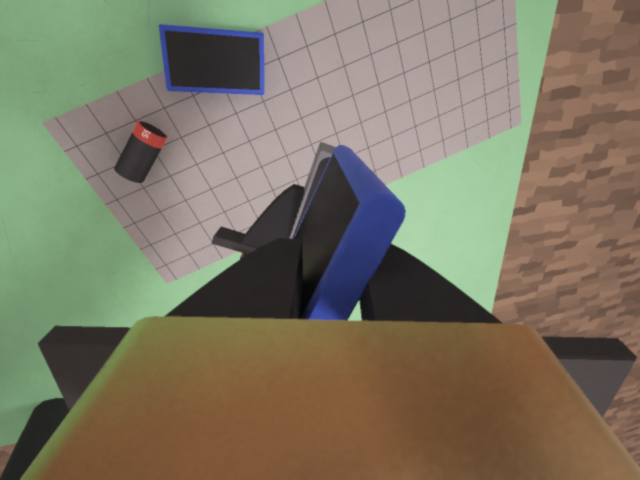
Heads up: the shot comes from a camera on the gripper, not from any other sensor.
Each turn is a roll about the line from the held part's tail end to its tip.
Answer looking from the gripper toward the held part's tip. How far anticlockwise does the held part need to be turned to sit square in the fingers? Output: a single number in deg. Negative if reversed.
24
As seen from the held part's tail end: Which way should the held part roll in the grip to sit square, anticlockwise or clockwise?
anticlockwise
